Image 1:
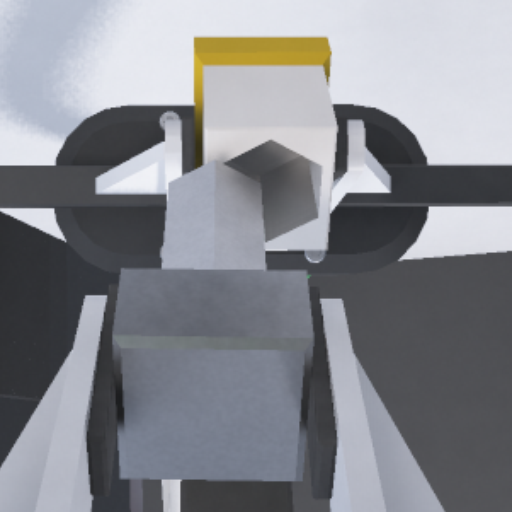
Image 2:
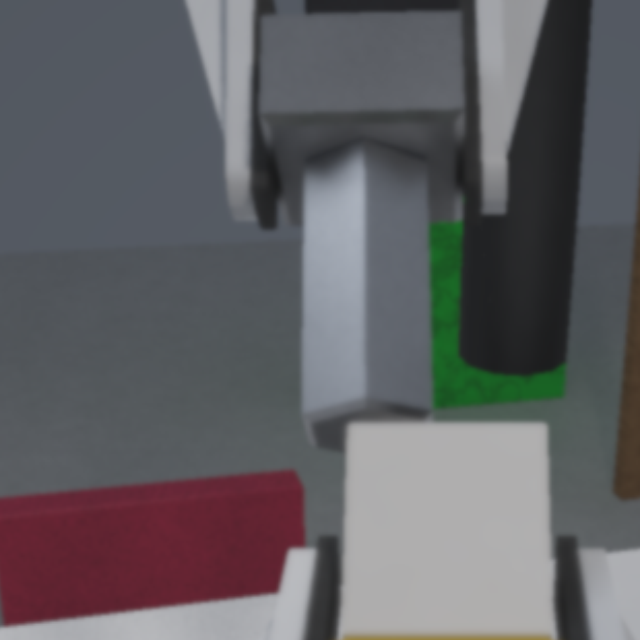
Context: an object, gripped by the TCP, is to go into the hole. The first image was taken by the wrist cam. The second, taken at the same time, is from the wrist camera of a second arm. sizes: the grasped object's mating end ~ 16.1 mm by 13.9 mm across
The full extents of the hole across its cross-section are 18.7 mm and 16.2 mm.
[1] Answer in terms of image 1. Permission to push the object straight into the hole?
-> Not yet. Shift the object 8 mm right and 1 mm to the far side. Then slide it straight in.
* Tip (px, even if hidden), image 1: (214, 202)
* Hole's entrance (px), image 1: (268, 192)
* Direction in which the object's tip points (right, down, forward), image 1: [0.02, -0.57, 0.82]
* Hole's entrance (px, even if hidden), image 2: (447, 461)
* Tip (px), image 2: (369, 434)
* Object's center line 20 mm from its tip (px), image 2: (368, 272)
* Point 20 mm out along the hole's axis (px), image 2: (447, 296)
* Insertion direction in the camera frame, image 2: [0.00, 0.95, -0.33]
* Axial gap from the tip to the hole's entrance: 3 mm
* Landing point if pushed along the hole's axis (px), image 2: (368, 461)
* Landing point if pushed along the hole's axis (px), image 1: (214, 191)
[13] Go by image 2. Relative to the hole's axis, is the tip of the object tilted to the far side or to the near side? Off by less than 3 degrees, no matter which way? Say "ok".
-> ok
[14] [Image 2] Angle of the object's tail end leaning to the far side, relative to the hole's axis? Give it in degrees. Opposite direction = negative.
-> 0
